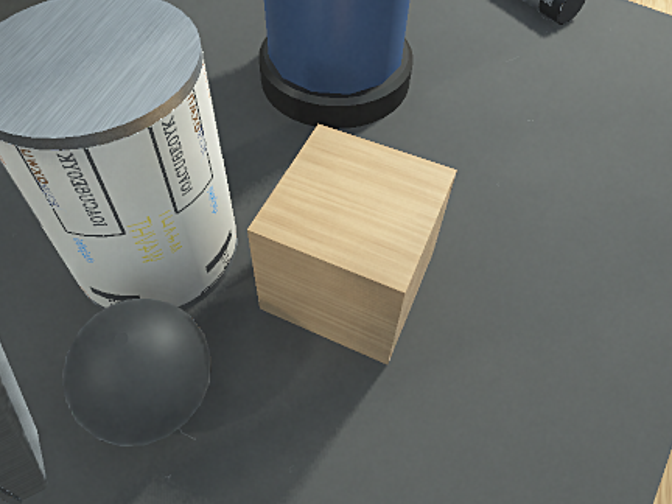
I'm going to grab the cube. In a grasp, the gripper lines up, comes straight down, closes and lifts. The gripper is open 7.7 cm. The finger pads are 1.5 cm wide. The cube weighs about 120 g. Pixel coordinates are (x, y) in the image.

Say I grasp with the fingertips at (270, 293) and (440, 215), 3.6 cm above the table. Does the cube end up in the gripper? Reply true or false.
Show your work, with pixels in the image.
Way in: a finger hits the cube at (441, 165).
Answer: false
